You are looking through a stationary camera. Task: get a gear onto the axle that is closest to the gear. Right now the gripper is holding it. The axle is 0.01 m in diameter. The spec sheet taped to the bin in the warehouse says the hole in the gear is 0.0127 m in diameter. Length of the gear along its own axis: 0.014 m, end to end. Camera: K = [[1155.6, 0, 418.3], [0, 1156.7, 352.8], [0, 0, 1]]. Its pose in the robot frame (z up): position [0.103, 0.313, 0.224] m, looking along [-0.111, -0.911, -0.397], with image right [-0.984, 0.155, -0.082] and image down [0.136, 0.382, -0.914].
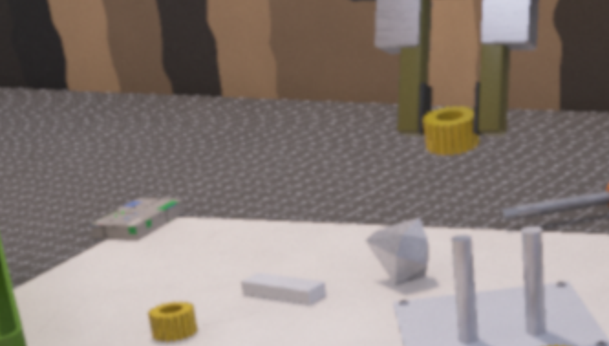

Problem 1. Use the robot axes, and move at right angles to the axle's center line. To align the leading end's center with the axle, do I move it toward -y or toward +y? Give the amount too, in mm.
Hard to tell from this view: probably between 7.0 mm -y and 4.0 mm +y. A closer look or another angle would help.
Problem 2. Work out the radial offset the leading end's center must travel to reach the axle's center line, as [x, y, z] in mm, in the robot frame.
[-1.2, -2.3, 0.0]
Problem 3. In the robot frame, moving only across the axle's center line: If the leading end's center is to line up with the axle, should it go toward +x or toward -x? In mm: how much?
-x, 1.2 mm
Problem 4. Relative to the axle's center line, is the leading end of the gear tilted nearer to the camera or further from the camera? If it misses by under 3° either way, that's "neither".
further
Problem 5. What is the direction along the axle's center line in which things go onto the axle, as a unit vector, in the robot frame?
[0.00, 0.00, -1.00]
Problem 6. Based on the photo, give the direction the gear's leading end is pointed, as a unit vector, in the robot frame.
[-0.06, -0.14, -0.99]
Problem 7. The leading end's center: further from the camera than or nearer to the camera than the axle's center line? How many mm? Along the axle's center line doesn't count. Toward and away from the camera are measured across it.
Can't tell exactly from this view: probably between 12.0 mm nearer and 0.0 mm. I'd look again from closer, or from another side.
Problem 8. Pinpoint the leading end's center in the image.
(453, 145)
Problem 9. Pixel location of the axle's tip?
(461, 237)
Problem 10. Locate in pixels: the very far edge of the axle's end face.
(461, 234)
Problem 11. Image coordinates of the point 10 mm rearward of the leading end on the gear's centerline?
(450, 124)
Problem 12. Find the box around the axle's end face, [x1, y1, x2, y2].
[451, 234, 472, 241]
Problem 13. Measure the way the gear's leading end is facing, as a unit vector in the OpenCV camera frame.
[0.12, 0.84, 0.53]
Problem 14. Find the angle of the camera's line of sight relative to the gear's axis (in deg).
68°
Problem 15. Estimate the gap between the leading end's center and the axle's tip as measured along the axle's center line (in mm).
45.1 mm
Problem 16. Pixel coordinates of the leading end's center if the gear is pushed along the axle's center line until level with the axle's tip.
(459, 239)
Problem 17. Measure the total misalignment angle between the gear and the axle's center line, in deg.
9°
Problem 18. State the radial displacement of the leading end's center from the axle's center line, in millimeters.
2.6 mm
